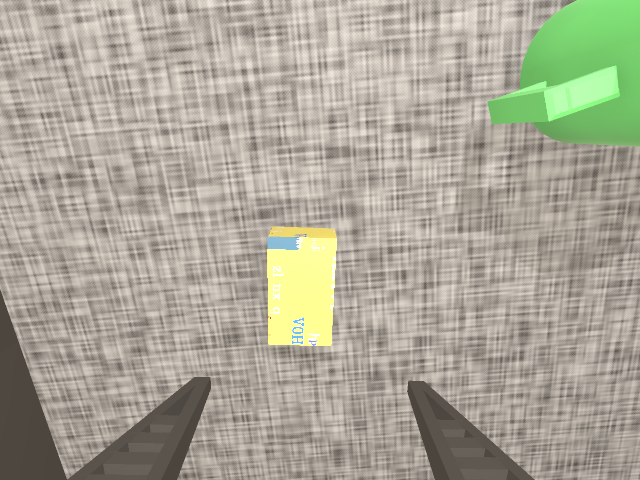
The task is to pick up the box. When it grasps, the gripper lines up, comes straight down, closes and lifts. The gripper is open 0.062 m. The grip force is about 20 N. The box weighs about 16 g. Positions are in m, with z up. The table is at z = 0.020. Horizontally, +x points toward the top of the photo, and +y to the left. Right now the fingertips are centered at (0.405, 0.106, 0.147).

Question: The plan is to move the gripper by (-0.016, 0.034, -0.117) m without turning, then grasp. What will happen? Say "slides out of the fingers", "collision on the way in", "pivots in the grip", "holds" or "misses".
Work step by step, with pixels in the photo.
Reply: Open fingertips: (209, 284) and (308, 287)
Their height above the table: 0.010 m
Way in: a finger hits the box at (307, 292).
Answer: collision on the way in

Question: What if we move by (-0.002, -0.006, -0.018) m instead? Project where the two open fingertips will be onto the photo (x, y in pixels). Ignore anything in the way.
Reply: (240, 353) and (410, 356)

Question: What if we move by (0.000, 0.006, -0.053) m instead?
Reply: (228, 306) and (366, 309)
